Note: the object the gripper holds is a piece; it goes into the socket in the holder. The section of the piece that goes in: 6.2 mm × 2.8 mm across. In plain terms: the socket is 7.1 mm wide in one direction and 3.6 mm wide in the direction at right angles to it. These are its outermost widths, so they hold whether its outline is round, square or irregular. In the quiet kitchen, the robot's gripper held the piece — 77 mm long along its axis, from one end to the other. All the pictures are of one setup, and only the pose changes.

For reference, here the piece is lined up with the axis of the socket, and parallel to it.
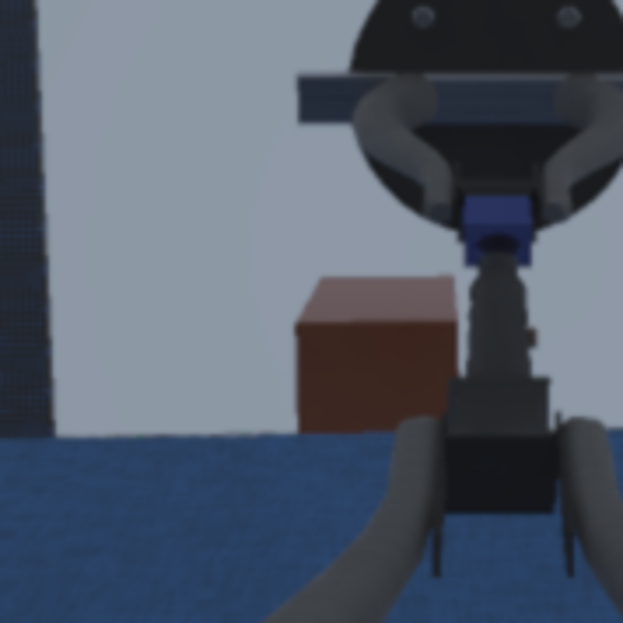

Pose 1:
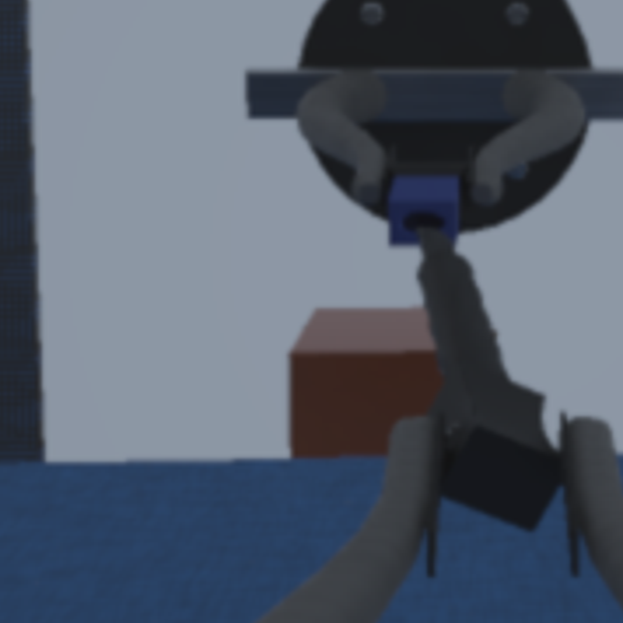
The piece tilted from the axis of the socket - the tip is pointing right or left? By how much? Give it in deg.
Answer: 8 deg left

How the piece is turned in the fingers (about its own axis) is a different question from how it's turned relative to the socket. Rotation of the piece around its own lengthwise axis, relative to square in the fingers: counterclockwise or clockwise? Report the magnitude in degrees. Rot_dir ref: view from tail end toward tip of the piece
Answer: 28 deg clockwise

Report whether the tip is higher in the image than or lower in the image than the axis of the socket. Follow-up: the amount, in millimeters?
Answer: 0.0 mm

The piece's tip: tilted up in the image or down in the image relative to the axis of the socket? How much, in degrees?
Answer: 5 deg up
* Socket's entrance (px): [422, 223]
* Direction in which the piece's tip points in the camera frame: [-0.14, -0.34, 0.93]

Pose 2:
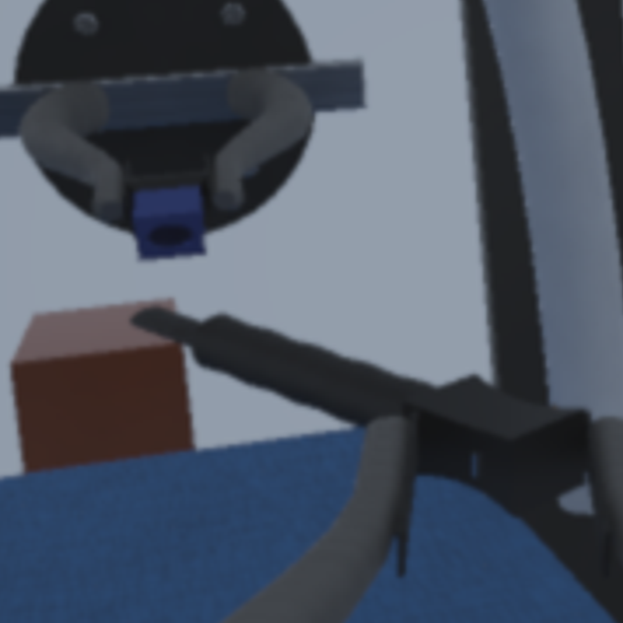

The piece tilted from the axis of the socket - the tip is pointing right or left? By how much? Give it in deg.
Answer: 34 deg left

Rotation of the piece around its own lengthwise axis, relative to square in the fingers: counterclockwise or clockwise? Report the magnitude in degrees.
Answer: 1 deg counterclockwise

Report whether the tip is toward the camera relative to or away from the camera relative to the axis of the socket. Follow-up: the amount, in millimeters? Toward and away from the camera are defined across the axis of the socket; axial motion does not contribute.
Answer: 2.6 mm away

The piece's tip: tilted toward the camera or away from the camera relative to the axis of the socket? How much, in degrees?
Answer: 5 deg away
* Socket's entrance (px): [170, 236]
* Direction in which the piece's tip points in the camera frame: [-0.73, -0.18, 0.66]

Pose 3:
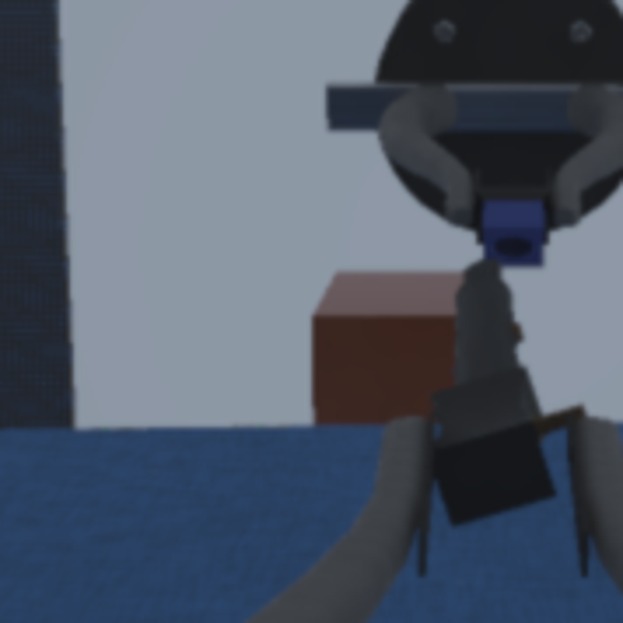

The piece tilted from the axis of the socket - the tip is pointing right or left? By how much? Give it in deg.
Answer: 2 deg left

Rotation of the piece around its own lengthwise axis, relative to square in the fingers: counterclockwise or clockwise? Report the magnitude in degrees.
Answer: 17 deg counterclockwise

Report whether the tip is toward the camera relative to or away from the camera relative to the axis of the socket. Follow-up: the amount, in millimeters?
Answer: 6.0 mm toward

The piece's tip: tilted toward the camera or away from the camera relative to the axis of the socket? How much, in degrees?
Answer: 1 deg away
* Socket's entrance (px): [513, 247]
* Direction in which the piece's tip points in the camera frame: [-0.03, -0.28, 0.96]

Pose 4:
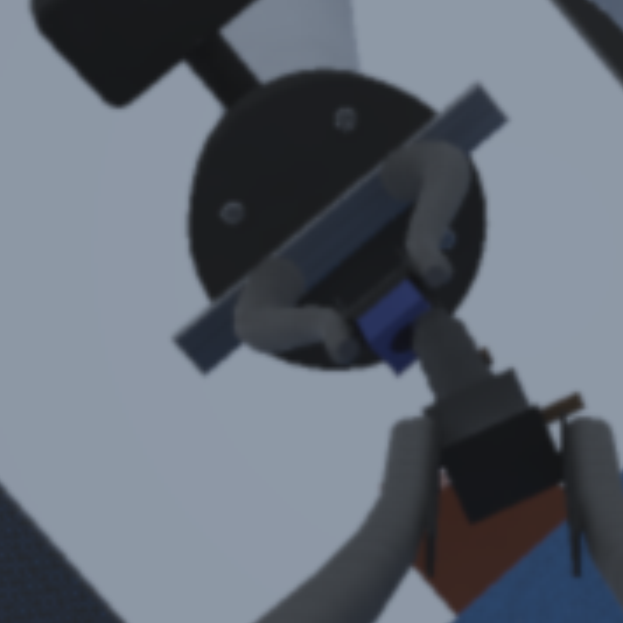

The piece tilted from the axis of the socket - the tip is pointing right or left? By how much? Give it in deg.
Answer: 2 deg right

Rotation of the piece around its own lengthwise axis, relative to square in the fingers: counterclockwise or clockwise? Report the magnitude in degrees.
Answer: 23 deg counterclockwise

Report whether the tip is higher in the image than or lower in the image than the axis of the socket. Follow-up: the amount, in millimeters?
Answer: 3.7 mm higher

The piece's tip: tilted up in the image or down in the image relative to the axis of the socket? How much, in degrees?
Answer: 0 deg
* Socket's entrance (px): [409, 337]
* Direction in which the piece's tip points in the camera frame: [-0.15, -0.16, 0.98]

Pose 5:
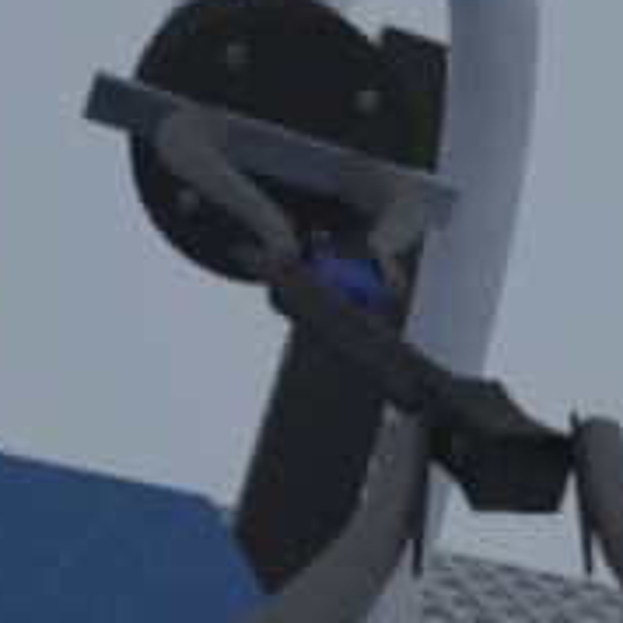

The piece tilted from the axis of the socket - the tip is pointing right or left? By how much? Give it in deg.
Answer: 15 deg left

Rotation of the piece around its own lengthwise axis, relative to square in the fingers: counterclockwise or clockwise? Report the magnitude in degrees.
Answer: 19 deg clockwise

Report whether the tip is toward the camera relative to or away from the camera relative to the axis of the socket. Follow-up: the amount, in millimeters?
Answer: 23.1 mm toward

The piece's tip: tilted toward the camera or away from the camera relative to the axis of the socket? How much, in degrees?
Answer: 9 deg toward
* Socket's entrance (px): [349, 305]
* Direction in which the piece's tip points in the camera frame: [-0.53, -0.30, 0.79]

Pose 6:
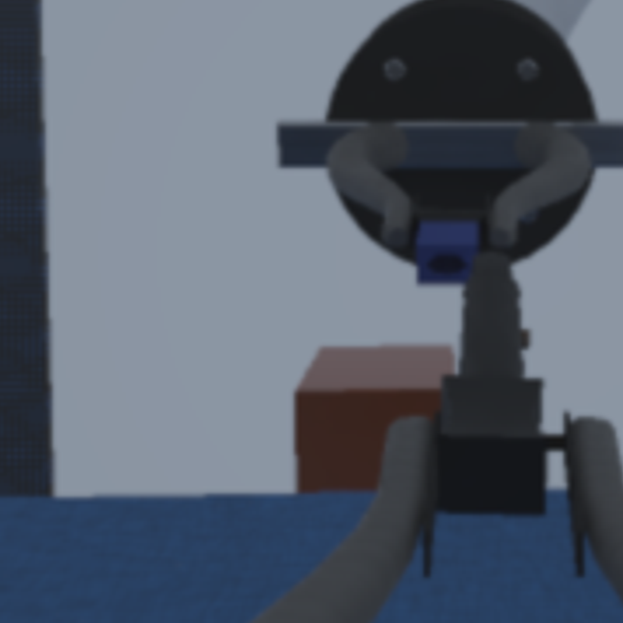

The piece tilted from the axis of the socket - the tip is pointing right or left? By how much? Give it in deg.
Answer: 0 deg

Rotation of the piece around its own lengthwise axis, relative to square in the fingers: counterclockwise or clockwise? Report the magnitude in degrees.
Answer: 2 deg clockwise

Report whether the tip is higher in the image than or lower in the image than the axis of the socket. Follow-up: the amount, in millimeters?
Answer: 9.3 mm higher

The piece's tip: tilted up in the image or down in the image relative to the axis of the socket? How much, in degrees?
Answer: 3 deg up
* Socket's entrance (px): [446, 264]
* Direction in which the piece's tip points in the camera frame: [-0.01, -0.29, 0.96]

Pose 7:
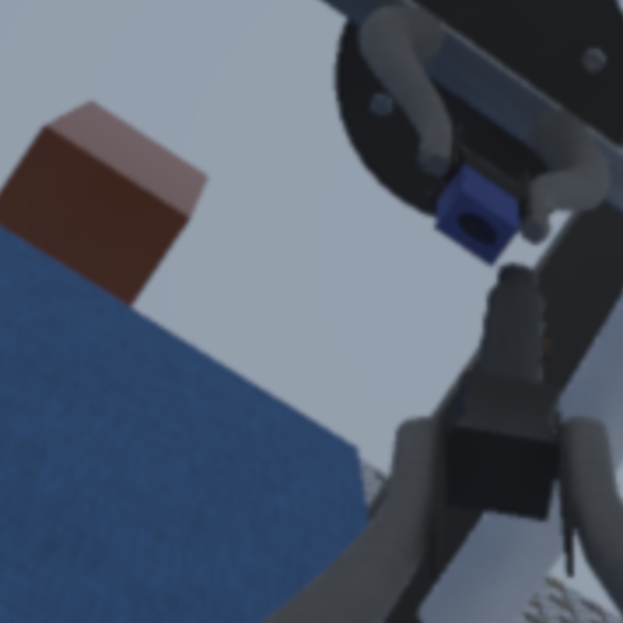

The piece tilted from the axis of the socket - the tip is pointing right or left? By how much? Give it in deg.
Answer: 2 deg right

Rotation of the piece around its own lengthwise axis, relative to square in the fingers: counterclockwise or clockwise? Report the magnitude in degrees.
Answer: 10 deg clockwise

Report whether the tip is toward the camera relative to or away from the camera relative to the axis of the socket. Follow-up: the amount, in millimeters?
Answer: 6.9 mm away

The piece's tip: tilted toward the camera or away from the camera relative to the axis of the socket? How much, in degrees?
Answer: 2 deg away
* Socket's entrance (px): [476, 229]
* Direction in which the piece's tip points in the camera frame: [0.03, -0.27, 0.96]
